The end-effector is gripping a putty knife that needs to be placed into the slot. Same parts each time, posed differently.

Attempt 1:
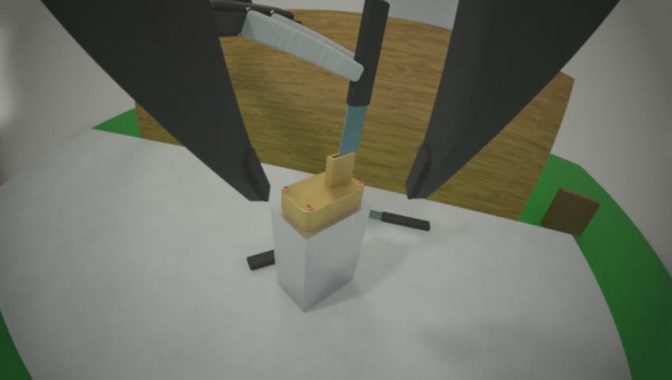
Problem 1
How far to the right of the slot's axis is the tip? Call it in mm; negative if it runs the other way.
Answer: 5.3

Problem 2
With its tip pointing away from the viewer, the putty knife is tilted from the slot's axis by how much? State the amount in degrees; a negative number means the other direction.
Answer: 0

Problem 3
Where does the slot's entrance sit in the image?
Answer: (341, 154)

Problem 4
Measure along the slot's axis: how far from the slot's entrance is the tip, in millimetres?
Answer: 4.2 mm

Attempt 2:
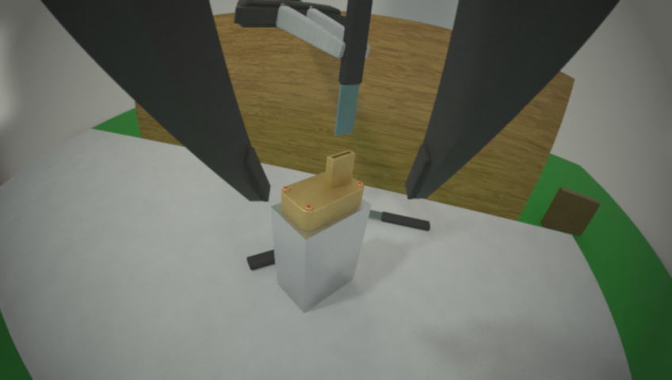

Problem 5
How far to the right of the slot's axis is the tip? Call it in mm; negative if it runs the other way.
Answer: -0.4

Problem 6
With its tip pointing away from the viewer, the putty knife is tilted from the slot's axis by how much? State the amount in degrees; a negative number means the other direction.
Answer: 0

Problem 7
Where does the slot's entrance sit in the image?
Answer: (341, 154)

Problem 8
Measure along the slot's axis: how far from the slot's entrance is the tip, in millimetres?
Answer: 19.8 mm

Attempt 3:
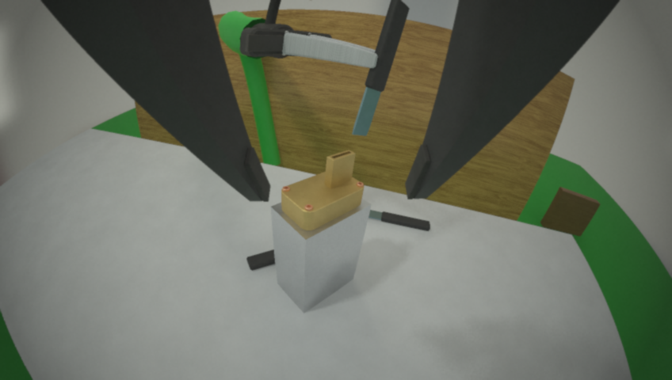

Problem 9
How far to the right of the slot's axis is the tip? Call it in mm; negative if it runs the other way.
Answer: 13.2

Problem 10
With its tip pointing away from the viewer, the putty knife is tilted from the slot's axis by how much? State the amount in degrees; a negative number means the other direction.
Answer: -11

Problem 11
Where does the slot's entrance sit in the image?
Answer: (341, 154)

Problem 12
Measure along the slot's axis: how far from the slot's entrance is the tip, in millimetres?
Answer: 15.6 mm

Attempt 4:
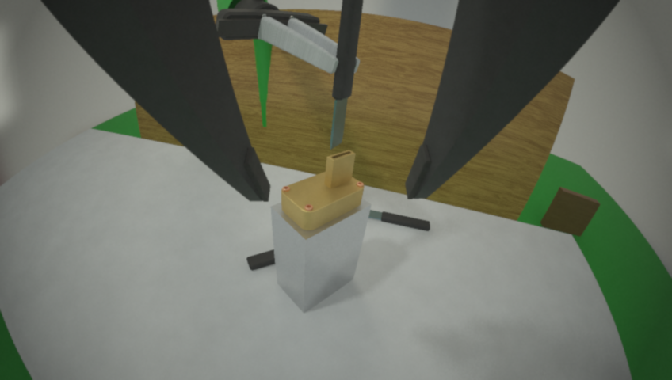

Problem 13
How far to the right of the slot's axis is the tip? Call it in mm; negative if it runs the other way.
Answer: -5.7

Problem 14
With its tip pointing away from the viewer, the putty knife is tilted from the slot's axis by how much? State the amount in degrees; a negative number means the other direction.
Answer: 0

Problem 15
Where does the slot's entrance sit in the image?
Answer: (341, 154)

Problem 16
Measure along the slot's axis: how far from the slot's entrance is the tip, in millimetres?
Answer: 7.0 mm

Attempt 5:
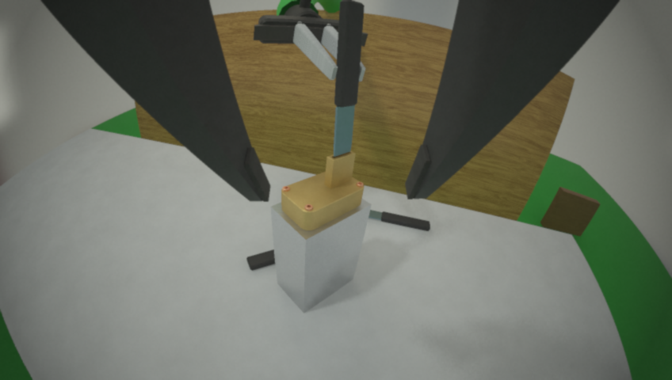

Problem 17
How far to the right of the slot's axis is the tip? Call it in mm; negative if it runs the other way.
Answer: 0.5

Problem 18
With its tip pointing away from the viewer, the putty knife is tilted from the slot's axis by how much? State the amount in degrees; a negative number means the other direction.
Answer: -3

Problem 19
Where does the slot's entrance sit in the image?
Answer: (341, 154)

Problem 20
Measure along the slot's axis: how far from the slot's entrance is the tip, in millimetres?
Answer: 1.3 mm

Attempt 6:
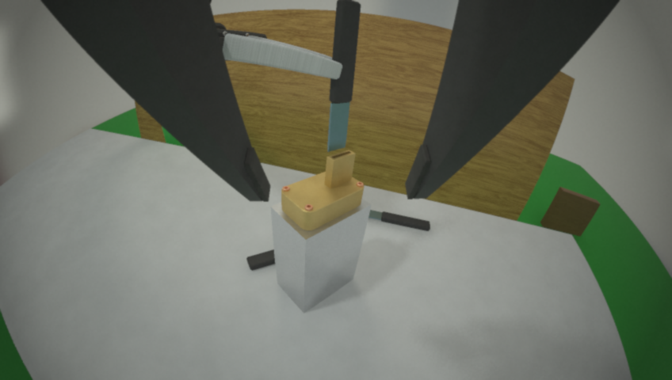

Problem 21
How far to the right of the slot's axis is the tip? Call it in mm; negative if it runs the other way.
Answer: -5.0

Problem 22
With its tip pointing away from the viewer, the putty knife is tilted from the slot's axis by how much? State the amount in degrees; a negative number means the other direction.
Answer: -2

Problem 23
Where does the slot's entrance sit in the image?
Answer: (341, 154)

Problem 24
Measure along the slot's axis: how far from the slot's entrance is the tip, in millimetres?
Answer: 2.2 mm

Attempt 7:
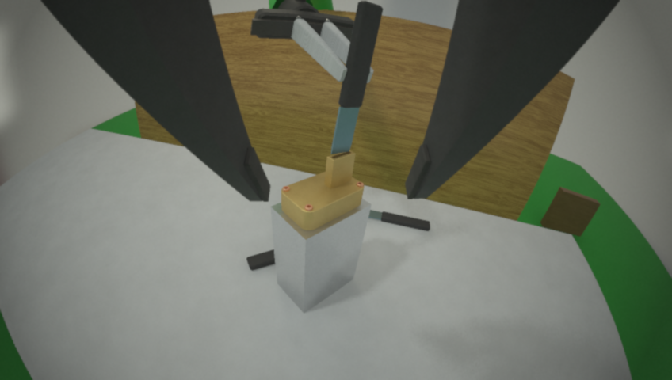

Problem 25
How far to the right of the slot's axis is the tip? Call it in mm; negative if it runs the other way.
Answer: -1.4

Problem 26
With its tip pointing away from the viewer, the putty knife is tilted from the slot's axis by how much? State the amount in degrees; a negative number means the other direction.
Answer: 1

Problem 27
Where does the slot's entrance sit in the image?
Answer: (341, 154)

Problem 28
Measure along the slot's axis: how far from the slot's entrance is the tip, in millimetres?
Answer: 0.9 mm

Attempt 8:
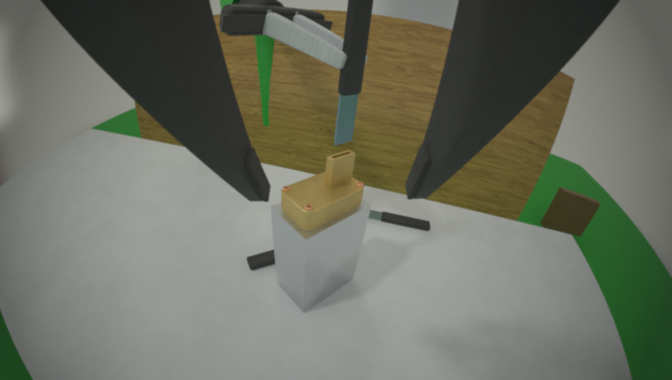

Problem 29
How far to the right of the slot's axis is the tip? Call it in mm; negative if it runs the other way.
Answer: 0.0

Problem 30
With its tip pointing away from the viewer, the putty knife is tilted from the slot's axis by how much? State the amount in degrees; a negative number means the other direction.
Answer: 0

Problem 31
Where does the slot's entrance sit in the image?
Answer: (341, 154)

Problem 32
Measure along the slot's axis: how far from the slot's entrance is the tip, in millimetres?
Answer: 11.4 mm
